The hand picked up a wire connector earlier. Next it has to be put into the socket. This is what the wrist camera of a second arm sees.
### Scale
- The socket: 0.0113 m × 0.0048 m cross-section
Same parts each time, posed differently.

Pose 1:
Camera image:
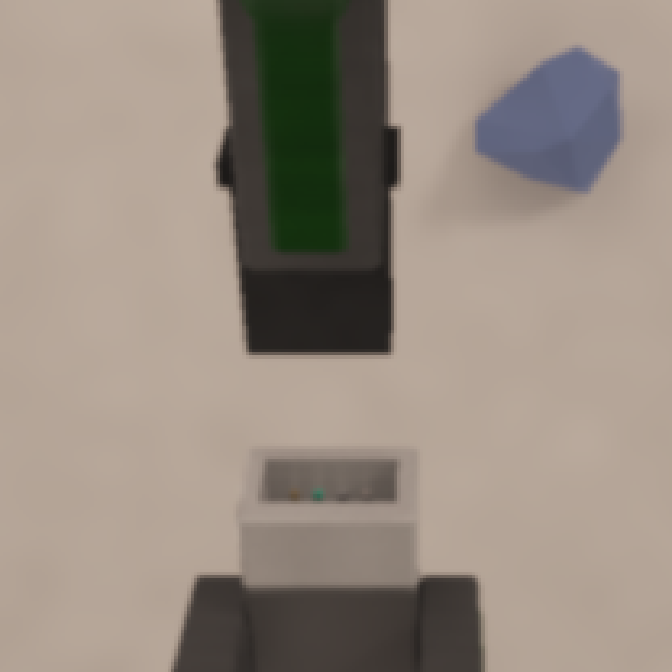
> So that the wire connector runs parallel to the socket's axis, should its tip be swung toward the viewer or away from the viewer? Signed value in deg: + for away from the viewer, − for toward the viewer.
-0.4
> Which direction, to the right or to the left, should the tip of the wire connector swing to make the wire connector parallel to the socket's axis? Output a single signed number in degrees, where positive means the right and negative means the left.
-0.1
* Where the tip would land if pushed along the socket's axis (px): [330, 481]
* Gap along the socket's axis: 15.3 mm

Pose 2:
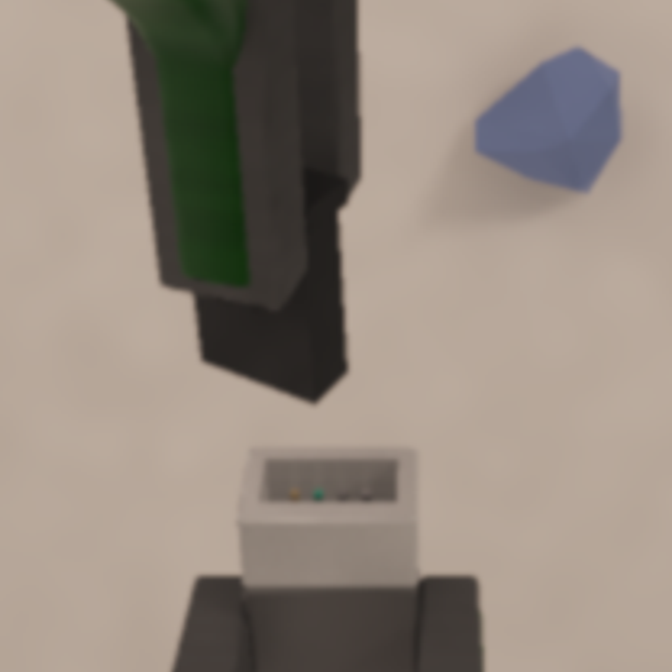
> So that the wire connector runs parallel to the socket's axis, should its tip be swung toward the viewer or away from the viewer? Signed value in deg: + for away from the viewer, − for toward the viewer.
4.3
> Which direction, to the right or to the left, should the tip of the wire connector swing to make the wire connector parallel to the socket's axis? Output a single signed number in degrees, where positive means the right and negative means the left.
-0.4
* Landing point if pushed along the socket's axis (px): [283, 481]
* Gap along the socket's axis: 12.0 mm

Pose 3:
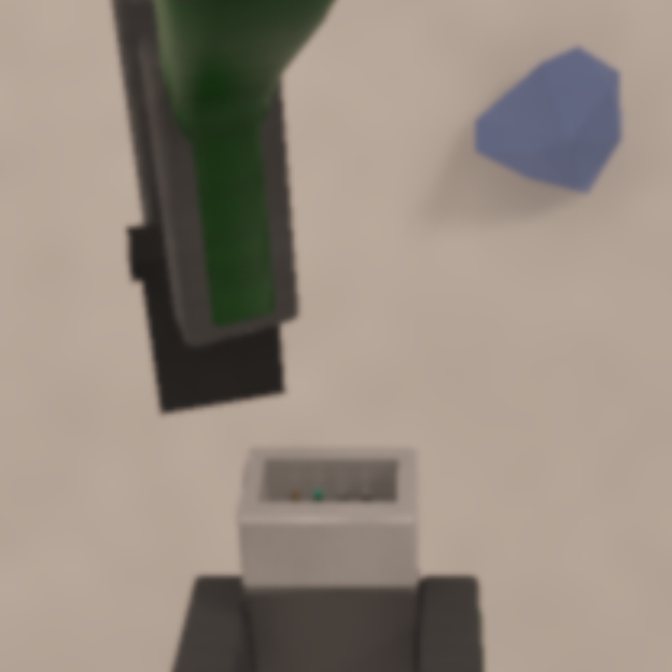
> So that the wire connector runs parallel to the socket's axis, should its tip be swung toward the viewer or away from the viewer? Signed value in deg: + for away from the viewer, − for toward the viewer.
-1.7
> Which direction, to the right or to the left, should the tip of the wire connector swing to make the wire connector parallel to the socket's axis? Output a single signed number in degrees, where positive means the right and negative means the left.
0.3
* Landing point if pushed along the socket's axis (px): [222, 395]
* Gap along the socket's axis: 0.8 mm

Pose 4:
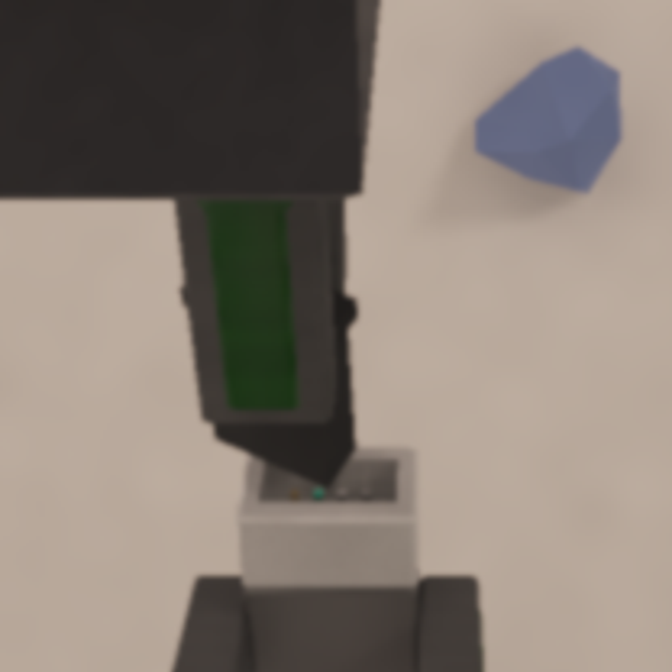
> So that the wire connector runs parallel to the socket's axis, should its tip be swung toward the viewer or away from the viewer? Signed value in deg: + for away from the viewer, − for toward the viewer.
-5.7
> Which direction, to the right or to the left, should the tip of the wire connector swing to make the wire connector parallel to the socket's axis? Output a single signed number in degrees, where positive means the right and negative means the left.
-1.2
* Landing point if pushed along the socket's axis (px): [287, 471]
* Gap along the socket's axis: 2.8 mm

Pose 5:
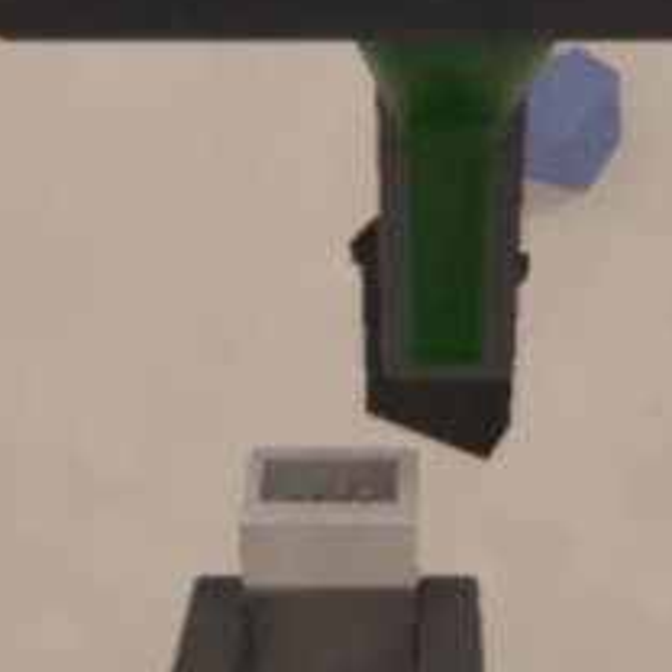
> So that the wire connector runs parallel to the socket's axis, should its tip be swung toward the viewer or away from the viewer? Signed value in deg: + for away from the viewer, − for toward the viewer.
0.0
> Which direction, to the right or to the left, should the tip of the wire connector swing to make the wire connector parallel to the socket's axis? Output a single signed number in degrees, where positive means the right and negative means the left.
0.0
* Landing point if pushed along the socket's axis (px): [438, 474]
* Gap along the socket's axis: 5.9 mm

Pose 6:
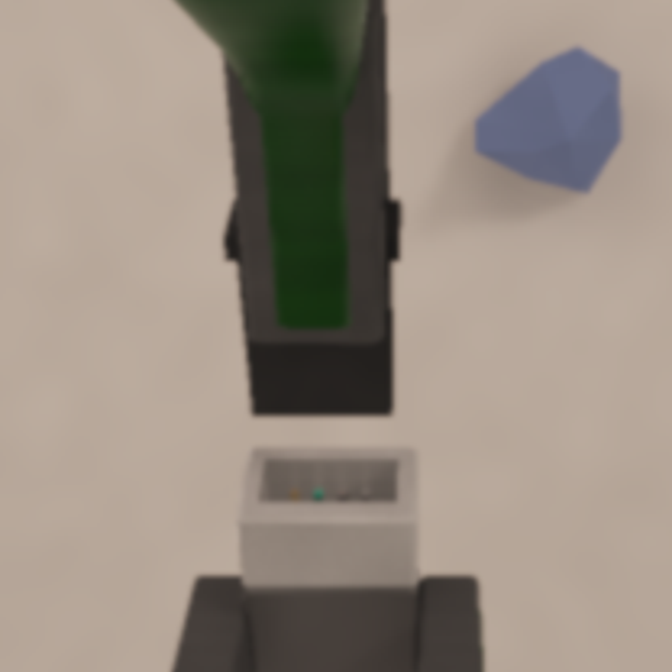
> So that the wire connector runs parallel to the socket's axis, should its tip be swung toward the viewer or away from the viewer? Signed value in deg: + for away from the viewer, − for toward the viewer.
0.0
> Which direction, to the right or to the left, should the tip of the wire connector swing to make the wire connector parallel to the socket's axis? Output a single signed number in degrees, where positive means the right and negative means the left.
0.0
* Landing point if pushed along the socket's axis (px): [329, 480]
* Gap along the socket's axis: 9.0 mm

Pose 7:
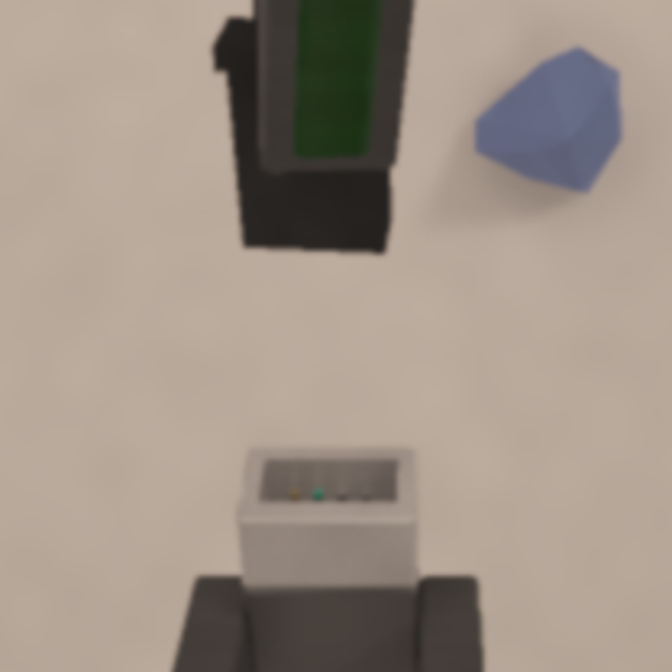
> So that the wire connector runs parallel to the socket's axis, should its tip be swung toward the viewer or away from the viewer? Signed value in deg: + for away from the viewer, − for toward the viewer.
0.0
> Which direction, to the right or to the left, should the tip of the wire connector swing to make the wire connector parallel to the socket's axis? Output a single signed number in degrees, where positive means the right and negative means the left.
0.0
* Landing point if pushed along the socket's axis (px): [330, 443]
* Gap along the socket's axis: 21.7 mm

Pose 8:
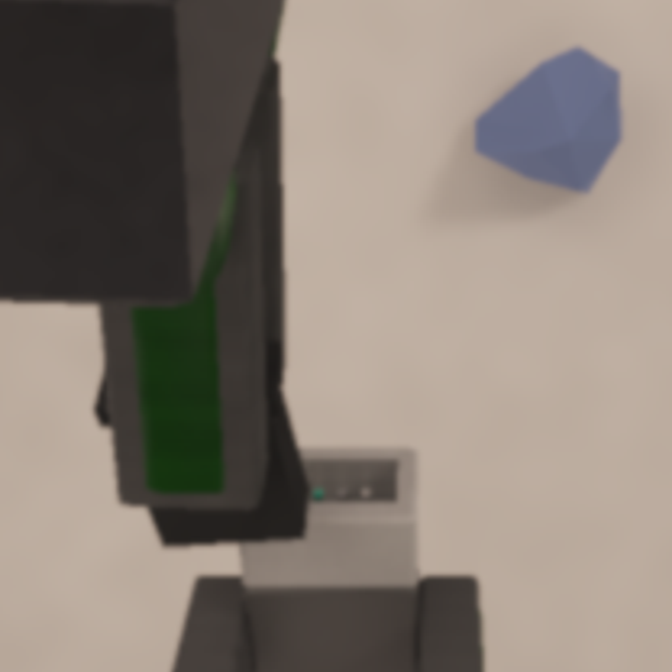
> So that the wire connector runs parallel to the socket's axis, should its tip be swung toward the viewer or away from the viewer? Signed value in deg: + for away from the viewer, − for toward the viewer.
-7.3
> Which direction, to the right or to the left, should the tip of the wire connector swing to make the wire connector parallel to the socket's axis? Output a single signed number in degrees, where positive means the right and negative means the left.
-7.0
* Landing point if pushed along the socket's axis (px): [240, 537]
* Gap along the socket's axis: 1.9 mm
